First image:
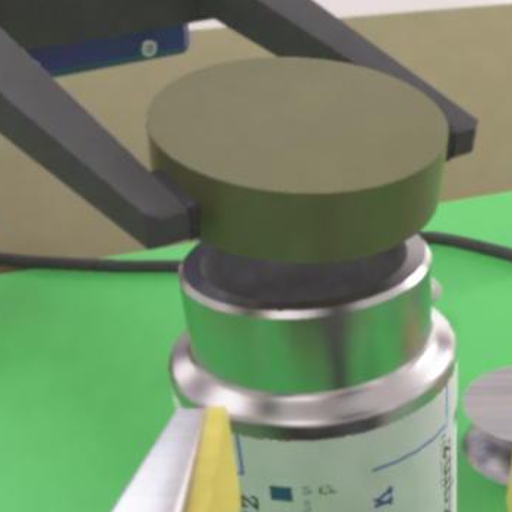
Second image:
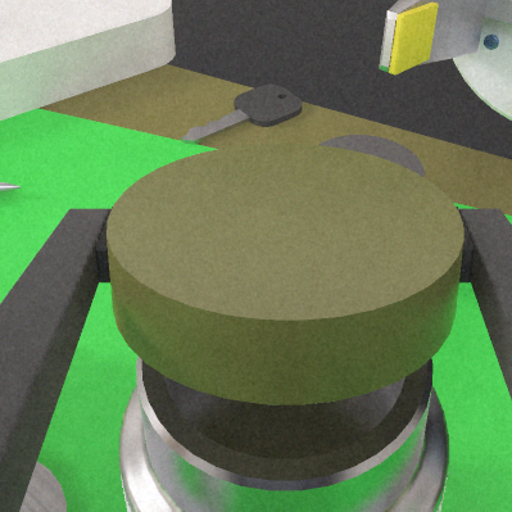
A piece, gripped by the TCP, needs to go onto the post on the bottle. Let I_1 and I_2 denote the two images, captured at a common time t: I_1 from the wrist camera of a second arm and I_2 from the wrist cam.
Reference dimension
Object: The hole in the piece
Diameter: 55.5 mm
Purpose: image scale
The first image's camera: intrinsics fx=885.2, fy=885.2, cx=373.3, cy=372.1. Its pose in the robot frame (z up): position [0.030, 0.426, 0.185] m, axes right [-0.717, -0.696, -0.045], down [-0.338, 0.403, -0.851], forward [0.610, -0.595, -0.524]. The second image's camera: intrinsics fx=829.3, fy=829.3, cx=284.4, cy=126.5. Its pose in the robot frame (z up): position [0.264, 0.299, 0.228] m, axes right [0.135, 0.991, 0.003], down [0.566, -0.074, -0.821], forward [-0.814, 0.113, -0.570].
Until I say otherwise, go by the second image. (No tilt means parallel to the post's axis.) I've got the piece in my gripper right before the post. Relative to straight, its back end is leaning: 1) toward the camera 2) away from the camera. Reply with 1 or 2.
2

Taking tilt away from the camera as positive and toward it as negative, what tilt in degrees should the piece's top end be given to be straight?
-11.9°
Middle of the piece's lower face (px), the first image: (298, 183)
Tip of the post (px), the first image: (304, 254)
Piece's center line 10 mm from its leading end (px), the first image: (299, 138)
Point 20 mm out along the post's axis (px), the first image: (296, 163)
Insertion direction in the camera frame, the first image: [0.04, 0.85, 0.52]
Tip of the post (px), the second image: (284, 350)
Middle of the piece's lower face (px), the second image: (284, 288)
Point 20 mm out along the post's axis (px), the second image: (285, 271)
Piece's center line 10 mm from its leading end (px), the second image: (285, 238)
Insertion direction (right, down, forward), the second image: [0.00, 0.82, 0.57]
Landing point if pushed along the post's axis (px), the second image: (284, 350)
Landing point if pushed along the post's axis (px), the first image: (304, 254)
